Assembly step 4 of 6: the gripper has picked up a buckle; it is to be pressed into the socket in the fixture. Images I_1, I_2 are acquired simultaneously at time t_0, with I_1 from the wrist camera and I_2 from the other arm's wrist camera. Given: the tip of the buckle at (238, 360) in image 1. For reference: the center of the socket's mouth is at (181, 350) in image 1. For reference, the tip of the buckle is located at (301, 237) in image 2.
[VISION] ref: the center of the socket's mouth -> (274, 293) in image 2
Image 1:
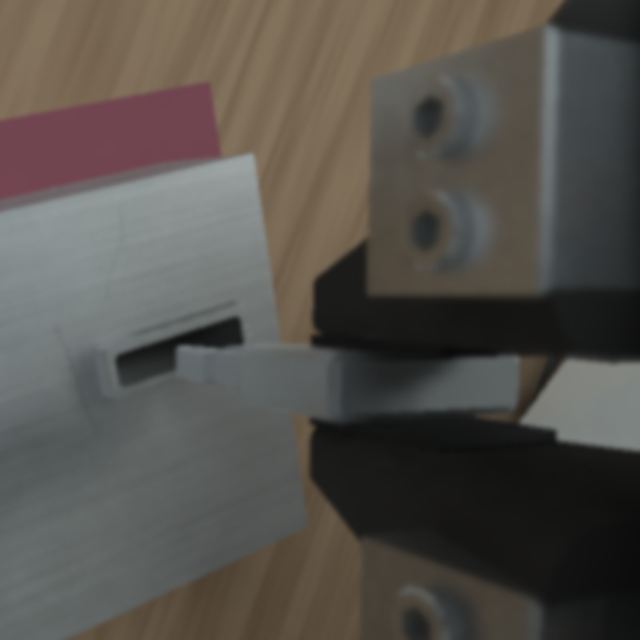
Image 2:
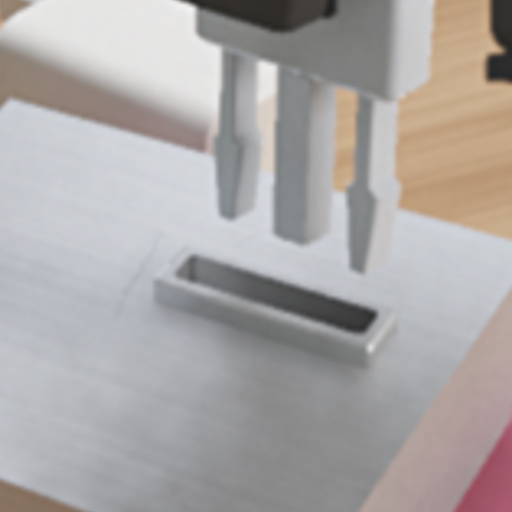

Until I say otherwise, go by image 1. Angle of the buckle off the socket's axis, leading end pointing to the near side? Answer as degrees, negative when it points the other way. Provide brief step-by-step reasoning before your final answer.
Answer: If it were straight, the buckle would be seen about 39° from end-on
It's seen about 33° from end-on
Its tail end leans 39 - 33 = 6° to the near side, so its leading end points to the far side
Final answer: -6
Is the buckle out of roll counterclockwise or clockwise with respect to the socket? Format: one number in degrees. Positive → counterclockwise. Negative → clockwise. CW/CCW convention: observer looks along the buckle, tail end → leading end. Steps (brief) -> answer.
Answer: Across its leading end, its midline runs from (237, 375) to (238, 345)
Matched to the socket, that would run from (241, 375) to (235, 346)
So it's rolled about 15° clockwise
Final answer: -15
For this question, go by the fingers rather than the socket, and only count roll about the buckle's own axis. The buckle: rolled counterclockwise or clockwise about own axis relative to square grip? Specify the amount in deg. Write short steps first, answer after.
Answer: Across its leading end, its midline runs from (237, 375) to (238, 345)
Square in the fingers, that would run from (237, 375) to (238, 345)
So it's rolled about 0°
Final answer: 0°
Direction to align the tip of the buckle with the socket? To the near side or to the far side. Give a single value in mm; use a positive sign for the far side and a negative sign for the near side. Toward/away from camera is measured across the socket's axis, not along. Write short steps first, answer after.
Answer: Image 1: leading end at (238, 360), socket at (181, 350)
Image 2: leading end at (301, 237), socket at (274, 293)
Let g be the gap along the axis, d the offset away from image 1's camera, and s the offset downward in image 1
s ≈ -0.3 mm
In image 1 it looks 8.5 mm out along the axis: 0.58 g + 0.82 d = 8.5
In image 2 it looks 6.4 mm out along the axis: 0.81 g - 0.45 d - 0.38 s = 6.4
Solving: g = 9.7 mm, d = 3.5 mm
Final answer: -3.5
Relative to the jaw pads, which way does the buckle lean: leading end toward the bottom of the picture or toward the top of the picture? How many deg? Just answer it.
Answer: 0°
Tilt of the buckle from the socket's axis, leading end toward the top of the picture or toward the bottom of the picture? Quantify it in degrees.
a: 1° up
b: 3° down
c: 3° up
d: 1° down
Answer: b
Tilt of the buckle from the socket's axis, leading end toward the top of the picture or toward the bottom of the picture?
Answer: down
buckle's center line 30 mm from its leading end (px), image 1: (376, 378)
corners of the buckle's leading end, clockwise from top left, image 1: (176, 346), (296, 344), (295, 373), (176, 377)
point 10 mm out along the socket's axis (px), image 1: (220, 359)
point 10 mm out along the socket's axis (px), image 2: (278, 221)
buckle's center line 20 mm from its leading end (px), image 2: (306, 71)
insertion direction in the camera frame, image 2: [0.05, 0.81, 0.59]
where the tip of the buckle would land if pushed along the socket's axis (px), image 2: (296, 307)
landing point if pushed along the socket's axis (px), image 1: (200, 352)
